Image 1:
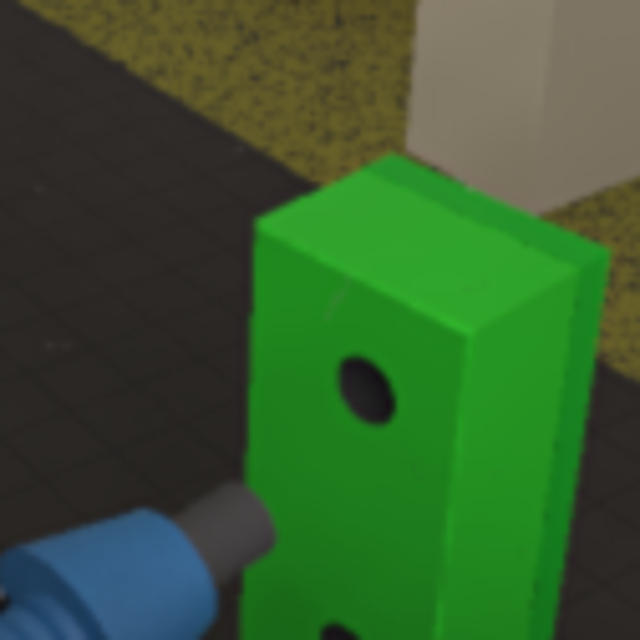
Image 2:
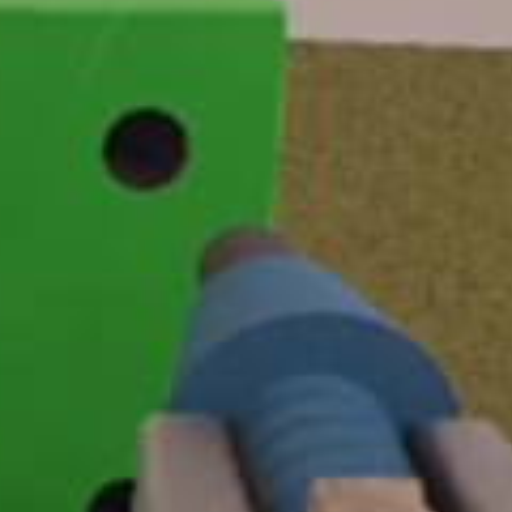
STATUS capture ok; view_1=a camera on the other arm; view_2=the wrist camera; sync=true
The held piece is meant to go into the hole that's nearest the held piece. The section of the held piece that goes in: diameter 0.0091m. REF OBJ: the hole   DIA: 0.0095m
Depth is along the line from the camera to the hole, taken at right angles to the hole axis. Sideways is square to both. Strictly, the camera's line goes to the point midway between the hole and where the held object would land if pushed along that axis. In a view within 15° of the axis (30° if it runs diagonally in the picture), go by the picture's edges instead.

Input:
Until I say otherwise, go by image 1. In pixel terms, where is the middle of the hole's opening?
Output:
(366, 390)

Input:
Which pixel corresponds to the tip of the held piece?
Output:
(249, 516)

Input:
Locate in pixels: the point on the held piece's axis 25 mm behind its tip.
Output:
(75, 633)

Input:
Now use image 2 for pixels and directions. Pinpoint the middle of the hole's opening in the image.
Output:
(145, 149)

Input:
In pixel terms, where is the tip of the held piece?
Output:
(245, 266)

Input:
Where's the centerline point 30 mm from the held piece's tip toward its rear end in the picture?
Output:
(319, 472)

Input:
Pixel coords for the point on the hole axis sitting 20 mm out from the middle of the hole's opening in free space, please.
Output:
(181, 218)

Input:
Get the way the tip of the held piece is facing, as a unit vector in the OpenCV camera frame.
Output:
[0.01, -0.33, 0.94]

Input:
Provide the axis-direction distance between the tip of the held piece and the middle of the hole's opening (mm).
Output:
25 mm

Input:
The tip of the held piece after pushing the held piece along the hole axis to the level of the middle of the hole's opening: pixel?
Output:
(191, 172)

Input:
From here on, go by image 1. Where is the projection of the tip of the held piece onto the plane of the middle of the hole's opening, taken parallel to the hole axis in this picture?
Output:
(396, 425)

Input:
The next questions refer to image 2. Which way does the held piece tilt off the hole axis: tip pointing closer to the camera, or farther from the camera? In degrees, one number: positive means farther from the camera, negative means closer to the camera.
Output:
-4

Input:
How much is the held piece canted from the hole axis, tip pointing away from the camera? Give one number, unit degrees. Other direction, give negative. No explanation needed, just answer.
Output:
-4

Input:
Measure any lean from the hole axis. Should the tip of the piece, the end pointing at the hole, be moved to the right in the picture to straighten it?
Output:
No

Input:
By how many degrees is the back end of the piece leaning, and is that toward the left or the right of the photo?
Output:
5°, toward the left.

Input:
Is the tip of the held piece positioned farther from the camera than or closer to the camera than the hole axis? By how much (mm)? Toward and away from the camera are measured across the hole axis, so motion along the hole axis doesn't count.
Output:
Farther, 5 mm

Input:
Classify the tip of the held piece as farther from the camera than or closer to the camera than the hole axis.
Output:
Farther

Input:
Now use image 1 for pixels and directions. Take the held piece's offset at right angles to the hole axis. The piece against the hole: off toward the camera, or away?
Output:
toward the camera

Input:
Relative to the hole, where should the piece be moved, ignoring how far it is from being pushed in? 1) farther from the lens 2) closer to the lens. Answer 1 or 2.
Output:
1
